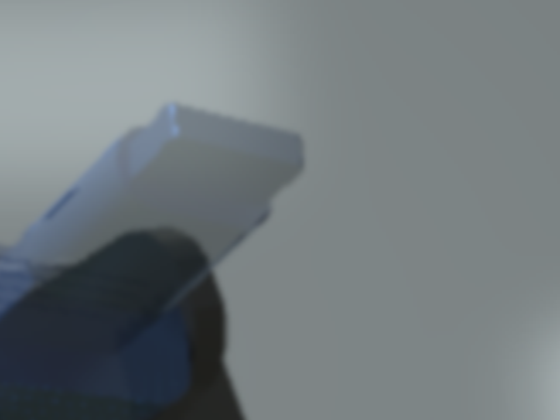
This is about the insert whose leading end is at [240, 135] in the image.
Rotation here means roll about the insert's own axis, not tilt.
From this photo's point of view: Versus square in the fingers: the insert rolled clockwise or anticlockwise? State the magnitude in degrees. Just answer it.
17° clockwise
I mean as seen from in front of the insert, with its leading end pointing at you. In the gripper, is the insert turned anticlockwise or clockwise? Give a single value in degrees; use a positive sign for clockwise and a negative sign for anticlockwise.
17
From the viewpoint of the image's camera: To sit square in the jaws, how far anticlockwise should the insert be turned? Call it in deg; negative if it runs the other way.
17
